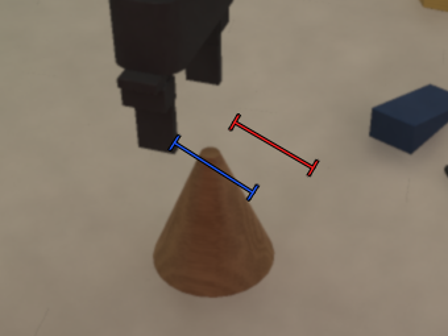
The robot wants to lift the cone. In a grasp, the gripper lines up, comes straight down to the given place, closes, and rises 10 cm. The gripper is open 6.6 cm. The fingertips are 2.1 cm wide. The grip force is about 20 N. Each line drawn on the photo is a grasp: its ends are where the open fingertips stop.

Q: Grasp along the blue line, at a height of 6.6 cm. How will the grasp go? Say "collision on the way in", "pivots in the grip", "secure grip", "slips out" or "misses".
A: secure grip
